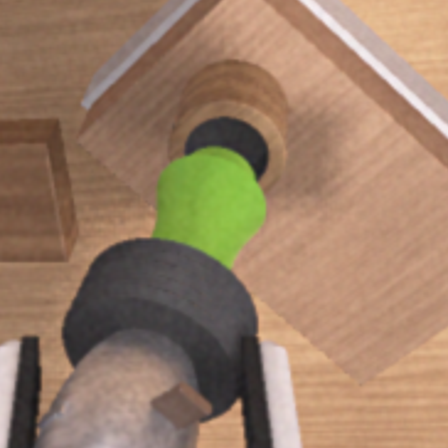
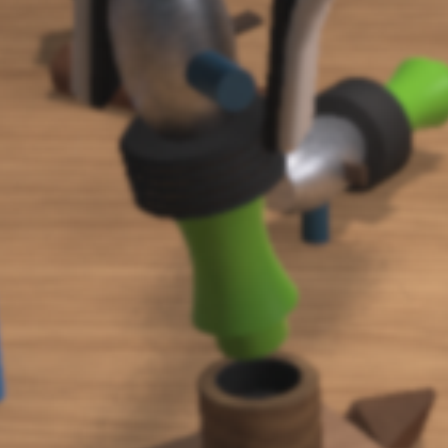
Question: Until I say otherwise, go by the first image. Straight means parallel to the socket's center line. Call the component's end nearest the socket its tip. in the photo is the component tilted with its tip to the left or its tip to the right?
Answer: right
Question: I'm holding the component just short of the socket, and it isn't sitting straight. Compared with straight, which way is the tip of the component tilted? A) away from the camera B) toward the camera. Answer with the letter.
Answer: B
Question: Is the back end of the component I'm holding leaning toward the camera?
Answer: No.
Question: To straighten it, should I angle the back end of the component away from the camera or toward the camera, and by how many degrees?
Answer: Toward the camera, 7 degrees
